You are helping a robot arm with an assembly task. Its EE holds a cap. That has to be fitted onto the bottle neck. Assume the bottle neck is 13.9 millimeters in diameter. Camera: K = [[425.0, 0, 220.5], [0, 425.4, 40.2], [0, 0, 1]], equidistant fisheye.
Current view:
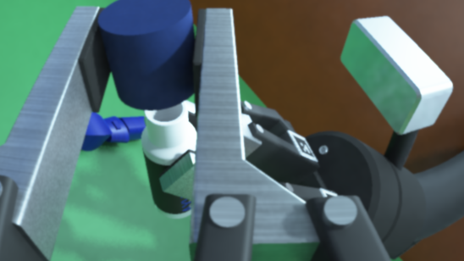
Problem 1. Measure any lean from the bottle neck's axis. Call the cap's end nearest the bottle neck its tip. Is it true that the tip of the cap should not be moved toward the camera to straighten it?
Yes
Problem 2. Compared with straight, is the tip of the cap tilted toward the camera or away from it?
The tip is tilted 7.8° toward the camera.
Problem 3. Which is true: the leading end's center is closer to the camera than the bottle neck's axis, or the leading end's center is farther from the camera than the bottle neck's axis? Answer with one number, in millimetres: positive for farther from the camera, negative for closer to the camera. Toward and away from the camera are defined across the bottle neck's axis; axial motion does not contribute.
-20.3
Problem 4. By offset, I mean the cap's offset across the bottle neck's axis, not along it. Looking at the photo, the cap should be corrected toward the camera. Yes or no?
No
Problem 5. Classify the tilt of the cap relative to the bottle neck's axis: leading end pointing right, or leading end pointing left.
right
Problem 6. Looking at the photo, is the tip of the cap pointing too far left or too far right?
It's pointing too far right.
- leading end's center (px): [158, 83]
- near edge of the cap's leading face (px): [160, 110]
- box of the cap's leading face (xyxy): [117, 60, 200, 111]
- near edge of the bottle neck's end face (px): [167, 125]
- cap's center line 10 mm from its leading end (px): [151, 48]
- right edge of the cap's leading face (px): [200, 76]
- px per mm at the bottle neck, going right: 3.1
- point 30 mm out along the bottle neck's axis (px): [157, 34]
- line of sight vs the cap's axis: 54.4°
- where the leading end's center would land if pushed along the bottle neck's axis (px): [167, 160]
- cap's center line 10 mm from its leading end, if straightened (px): [155, 51]
